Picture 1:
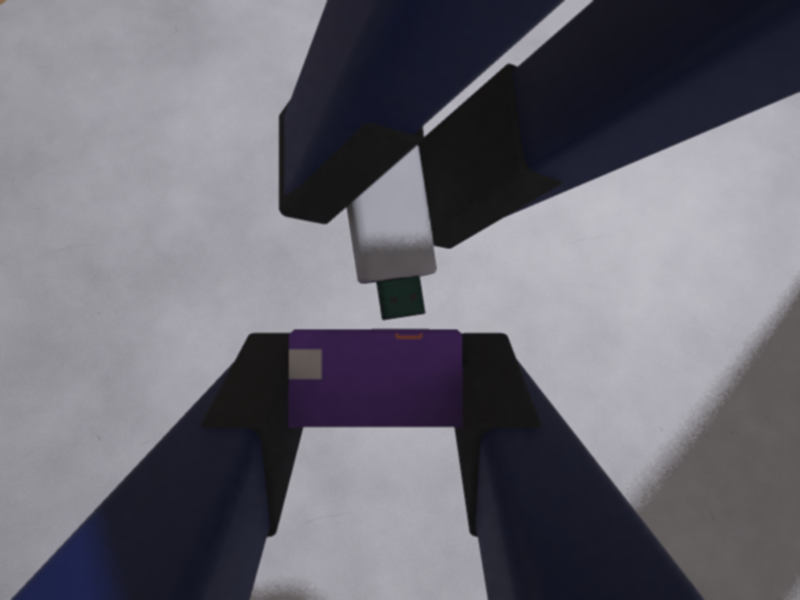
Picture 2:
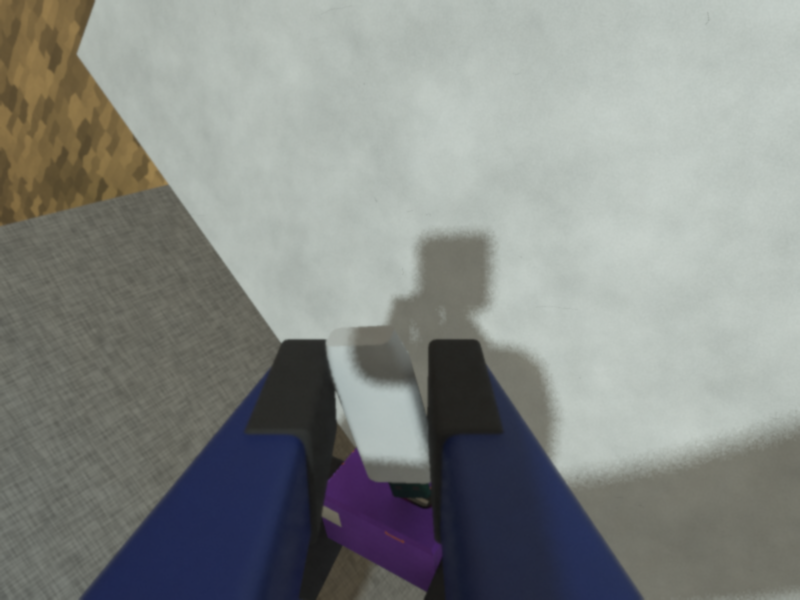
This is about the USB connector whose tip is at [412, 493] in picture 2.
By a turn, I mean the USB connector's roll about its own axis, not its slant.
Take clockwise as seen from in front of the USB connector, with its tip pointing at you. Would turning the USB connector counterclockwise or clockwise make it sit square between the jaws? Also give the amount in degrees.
clockwise, 13°
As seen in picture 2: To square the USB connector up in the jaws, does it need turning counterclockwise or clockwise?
counterclockwise
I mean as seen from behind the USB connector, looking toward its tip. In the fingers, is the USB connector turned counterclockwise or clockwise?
clockwise
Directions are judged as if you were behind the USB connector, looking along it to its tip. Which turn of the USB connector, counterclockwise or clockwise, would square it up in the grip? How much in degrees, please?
counterclockwise, 13°
